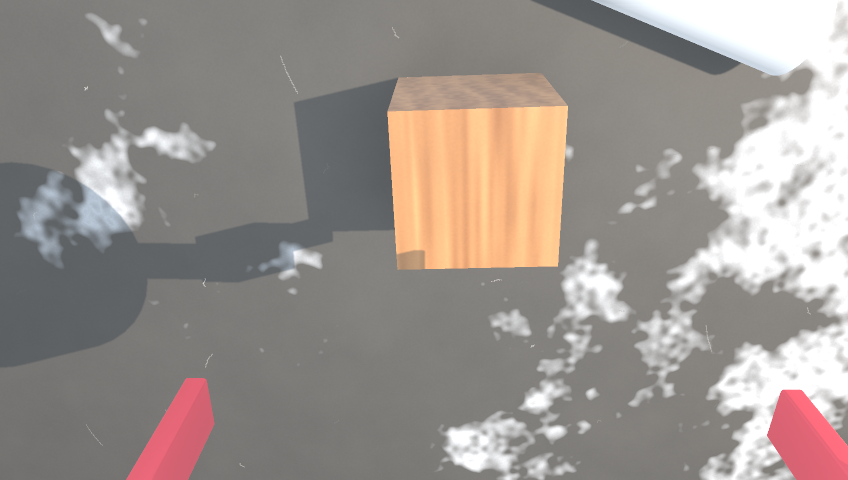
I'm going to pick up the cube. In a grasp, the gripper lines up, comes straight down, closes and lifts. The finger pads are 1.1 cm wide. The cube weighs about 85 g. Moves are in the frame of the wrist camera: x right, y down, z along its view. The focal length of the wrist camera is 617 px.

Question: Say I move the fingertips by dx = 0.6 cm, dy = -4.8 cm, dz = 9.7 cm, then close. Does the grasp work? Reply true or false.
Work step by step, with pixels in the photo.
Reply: Open fingertips: [327, 185] and [627, 188]
Their height above the table: 3.4 cm
Way in: clear.
The fingers overlap it by 1.8 cm from their tips.
Width at the pads: 5.1 cm
Once gripped, the pads press on it head-on.
Weight: about 85 g
Center of mass: [473, 165], 0.5 cm horizontally from the middle of where it's gripped
The pads can hold that.
Answer: true
